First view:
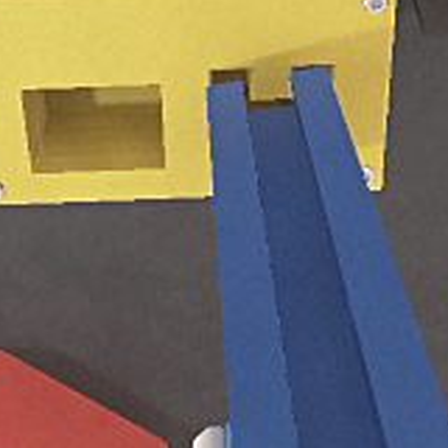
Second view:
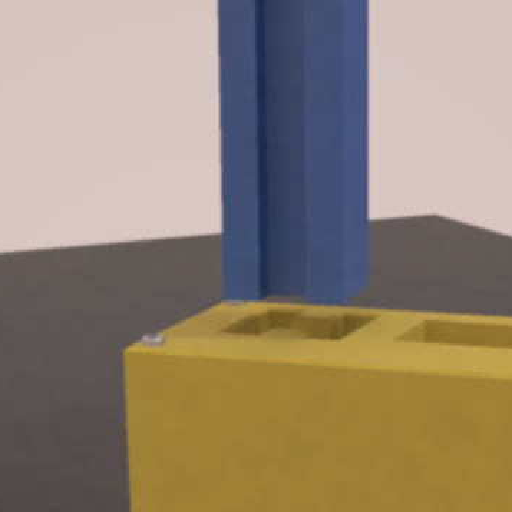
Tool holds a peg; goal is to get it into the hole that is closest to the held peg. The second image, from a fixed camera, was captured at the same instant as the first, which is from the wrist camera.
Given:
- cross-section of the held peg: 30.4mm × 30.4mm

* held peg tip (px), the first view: [273, 129]
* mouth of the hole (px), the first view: [271, 123]
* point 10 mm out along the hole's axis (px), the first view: [275, 141]
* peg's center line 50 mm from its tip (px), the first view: [296, 242]
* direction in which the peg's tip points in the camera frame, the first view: [-0.03, -0.50, 0.86]
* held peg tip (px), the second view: [297, 291]
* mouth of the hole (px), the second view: [301, 323]
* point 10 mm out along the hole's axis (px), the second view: [300, 284]
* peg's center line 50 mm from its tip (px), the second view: [295, 92]
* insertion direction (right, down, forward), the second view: [0.03, 0.97, 0.25]
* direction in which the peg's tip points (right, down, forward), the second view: [0.02, 0.97, 0.24]
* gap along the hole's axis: 8.6 mm
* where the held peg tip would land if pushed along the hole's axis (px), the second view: [298, 325]
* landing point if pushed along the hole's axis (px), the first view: [270, 114]
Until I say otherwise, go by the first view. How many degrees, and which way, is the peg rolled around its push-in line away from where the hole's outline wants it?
8.5° counterclockwise.
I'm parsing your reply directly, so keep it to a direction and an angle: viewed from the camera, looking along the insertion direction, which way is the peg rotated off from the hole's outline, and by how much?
counterclockwise 8.5°
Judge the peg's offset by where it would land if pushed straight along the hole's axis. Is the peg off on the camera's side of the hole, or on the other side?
the camera's side
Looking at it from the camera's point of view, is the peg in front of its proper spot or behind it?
front
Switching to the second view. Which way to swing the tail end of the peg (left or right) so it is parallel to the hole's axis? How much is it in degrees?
left, 0.5 degrees
